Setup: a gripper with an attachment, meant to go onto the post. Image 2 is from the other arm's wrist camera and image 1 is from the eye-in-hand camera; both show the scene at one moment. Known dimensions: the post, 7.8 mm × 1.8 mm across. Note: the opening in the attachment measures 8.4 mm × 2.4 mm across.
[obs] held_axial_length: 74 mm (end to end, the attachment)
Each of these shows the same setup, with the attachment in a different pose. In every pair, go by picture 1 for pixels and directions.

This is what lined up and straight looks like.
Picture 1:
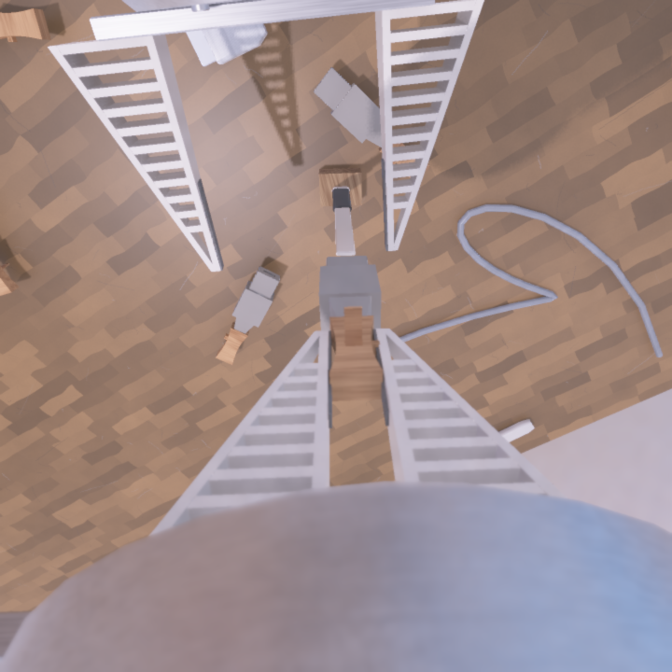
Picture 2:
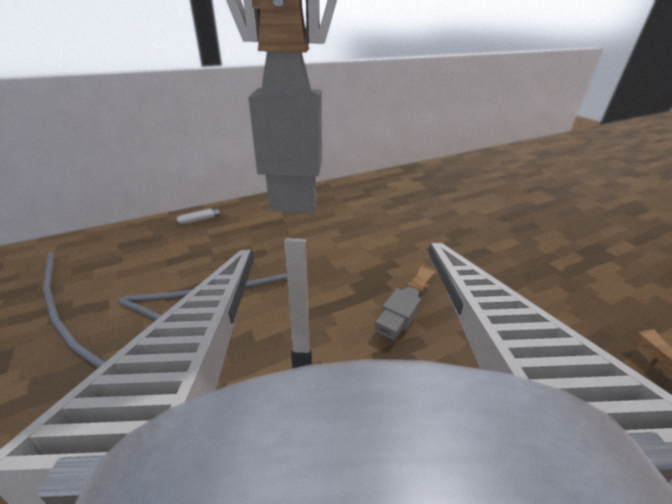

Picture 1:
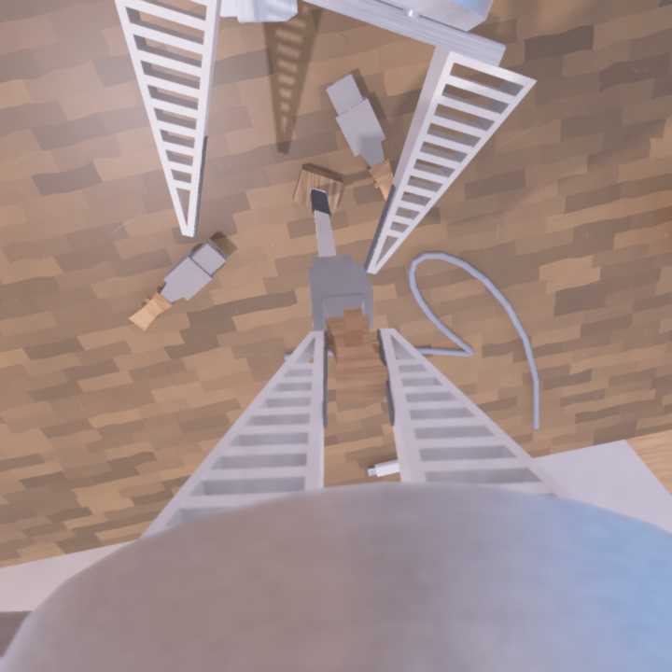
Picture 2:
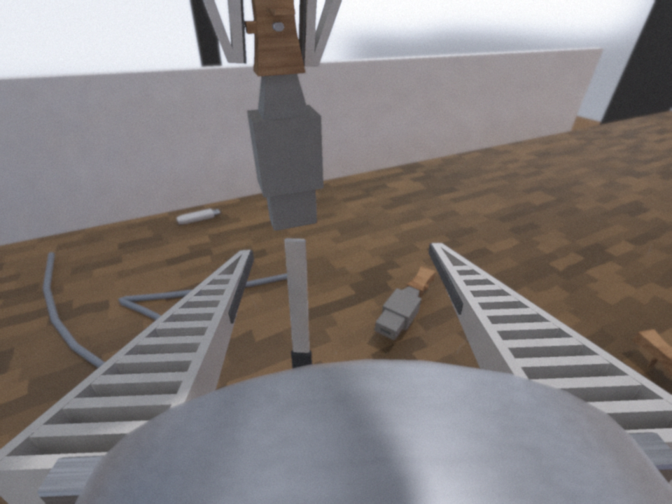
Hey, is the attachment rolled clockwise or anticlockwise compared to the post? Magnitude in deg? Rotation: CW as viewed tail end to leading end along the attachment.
20.8° anticlockwise

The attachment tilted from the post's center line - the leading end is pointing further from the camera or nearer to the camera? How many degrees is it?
0.2° further

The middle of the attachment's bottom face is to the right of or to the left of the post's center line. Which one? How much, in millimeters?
0.8 mm right

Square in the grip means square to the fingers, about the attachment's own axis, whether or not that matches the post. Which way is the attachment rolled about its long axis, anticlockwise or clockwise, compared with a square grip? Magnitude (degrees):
0.0°
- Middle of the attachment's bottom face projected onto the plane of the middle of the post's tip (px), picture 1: (330, 257)
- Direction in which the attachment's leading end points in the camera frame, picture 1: [-0.12, -0.51, 0.85]

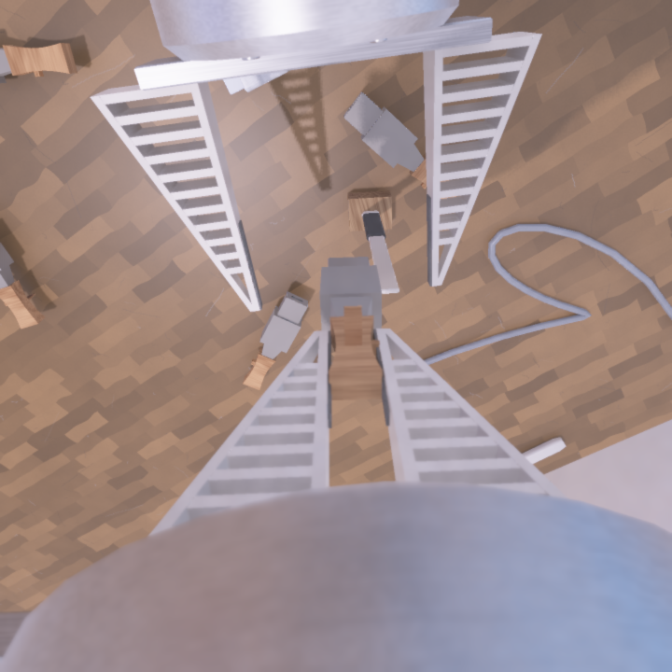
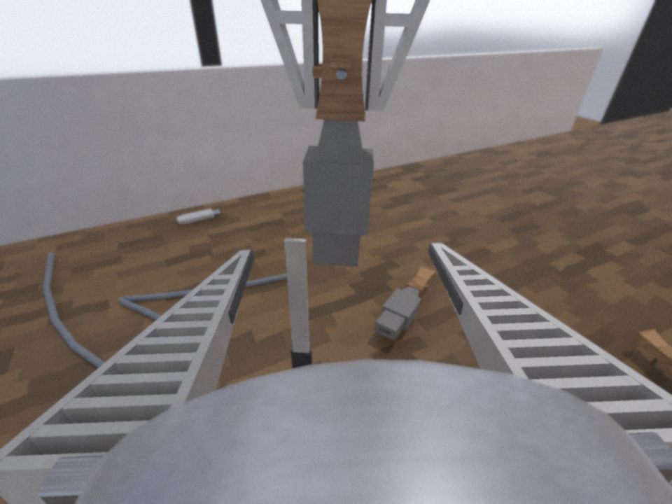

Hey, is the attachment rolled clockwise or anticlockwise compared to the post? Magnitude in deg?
1.4° clockwise

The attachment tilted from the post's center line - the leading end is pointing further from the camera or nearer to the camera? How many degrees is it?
0.4° further

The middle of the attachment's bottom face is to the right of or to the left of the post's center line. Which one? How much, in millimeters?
13.9 mm left

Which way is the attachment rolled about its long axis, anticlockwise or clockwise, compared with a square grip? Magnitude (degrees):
0.0°
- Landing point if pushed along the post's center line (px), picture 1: (348, 268)
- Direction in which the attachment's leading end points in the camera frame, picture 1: [-0.02, -0.51, 0.86]
